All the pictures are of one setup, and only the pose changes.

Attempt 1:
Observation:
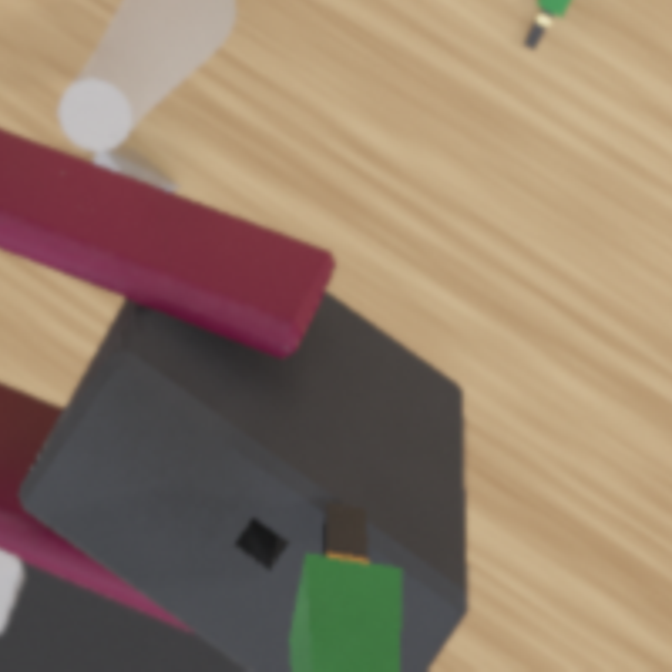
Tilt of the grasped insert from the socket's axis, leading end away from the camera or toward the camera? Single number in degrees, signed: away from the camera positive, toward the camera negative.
4
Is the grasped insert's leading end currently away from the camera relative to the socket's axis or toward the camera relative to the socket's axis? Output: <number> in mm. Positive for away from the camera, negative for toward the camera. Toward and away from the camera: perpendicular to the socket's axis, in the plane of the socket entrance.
-4
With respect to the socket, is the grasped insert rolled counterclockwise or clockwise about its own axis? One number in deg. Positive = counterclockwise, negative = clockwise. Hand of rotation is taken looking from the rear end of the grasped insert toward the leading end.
24
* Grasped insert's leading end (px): (343, 519)

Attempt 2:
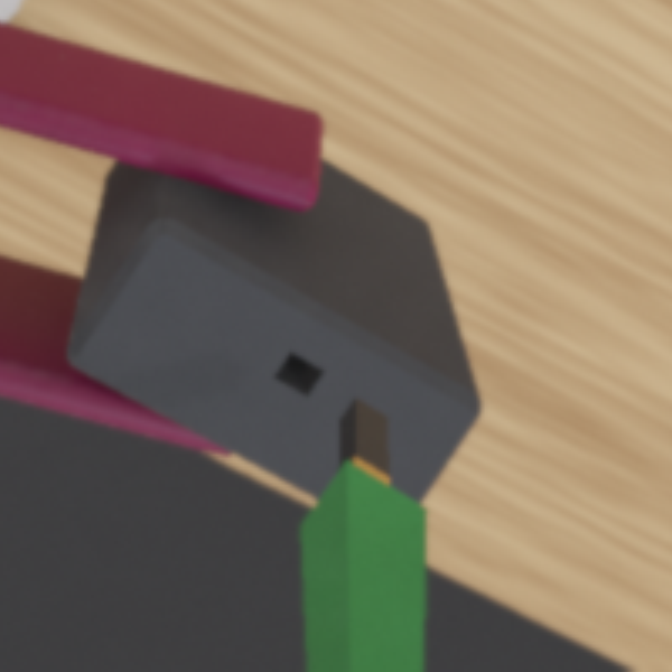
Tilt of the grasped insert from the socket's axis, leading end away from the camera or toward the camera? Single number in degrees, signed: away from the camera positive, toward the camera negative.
0
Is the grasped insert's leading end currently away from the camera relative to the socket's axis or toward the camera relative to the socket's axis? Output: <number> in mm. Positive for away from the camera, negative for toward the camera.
-3
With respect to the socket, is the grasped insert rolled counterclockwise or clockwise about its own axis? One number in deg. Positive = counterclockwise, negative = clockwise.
0
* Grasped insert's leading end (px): (363, 417)

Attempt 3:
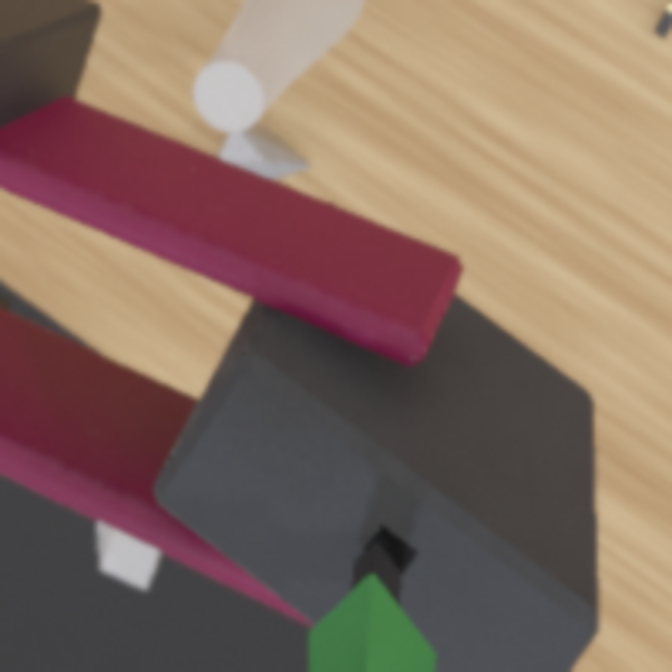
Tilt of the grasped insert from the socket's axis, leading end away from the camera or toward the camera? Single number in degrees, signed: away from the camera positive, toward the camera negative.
10
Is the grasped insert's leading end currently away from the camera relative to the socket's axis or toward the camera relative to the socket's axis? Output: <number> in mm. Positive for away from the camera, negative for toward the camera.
1
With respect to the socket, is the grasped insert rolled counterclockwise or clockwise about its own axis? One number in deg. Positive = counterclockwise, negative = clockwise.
-15
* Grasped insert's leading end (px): (377, 566)

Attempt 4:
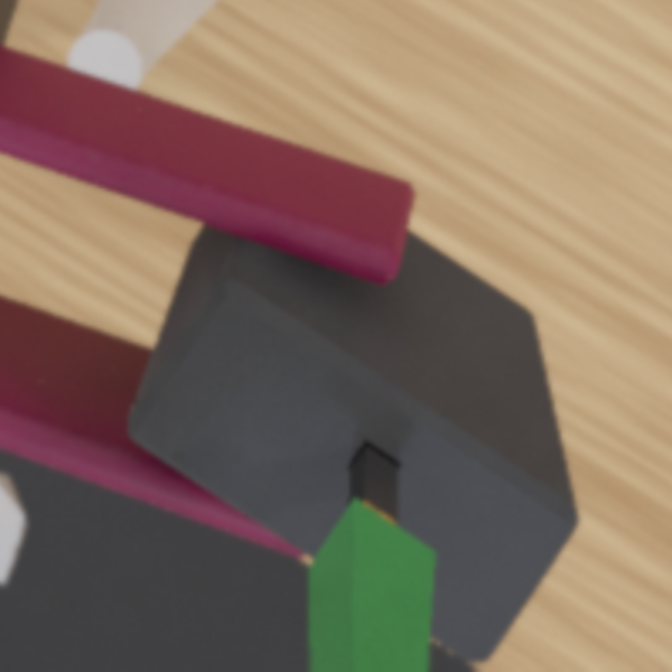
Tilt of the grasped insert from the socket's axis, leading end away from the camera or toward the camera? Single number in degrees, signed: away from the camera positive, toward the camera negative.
0
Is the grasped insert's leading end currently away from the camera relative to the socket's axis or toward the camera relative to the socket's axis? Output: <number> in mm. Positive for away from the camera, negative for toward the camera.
0
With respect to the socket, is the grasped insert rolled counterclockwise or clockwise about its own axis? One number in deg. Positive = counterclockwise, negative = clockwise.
0
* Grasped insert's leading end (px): (374, 467)

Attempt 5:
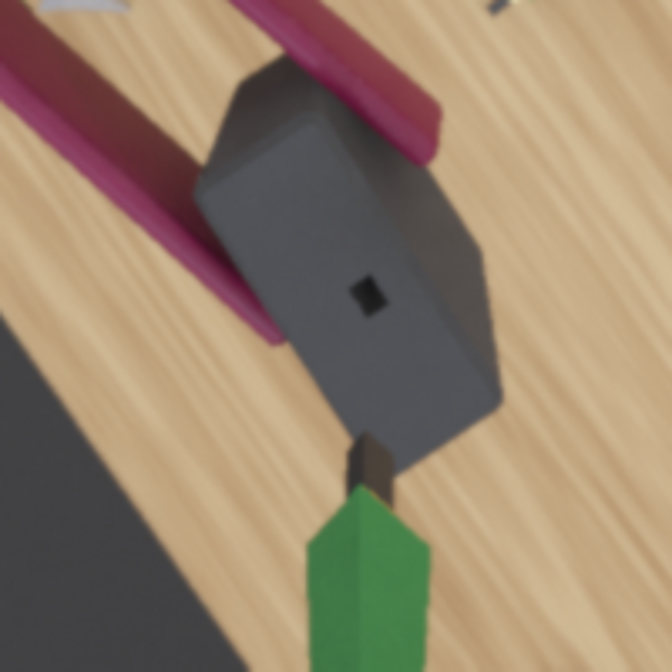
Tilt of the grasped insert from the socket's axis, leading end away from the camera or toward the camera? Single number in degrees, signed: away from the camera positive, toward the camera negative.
-2
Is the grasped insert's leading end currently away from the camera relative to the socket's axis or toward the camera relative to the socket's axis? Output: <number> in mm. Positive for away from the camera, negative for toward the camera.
1
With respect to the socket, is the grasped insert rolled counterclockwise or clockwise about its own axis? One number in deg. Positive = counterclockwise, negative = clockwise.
14
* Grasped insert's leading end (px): (370, 451)

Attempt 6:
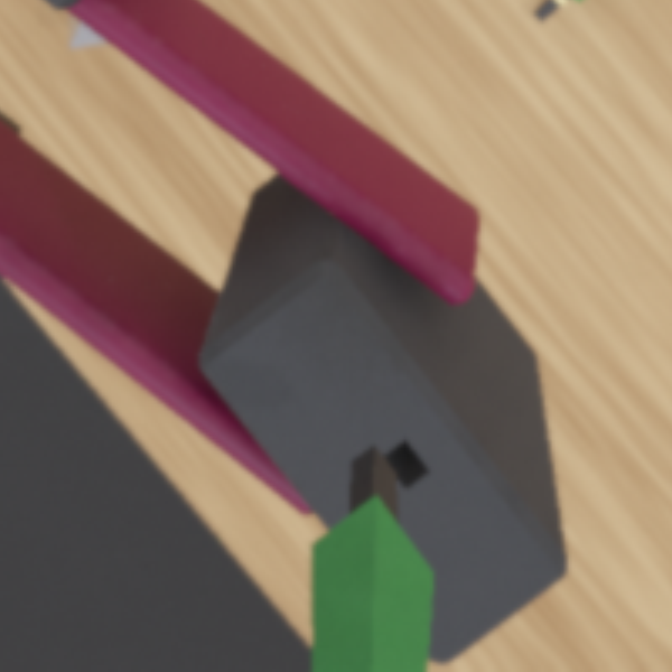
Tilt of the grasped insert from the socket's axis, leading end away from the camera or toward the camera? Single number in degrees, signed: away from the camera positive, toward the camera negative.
2
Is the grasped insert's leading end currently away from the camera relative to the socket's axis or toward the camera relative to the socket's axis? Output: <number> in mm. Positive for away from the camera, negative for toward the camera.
-6
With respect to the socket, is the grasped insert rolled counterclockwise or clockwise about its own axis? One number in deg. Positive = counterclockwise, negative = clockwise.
-2
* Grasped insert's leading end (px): (374, 467)
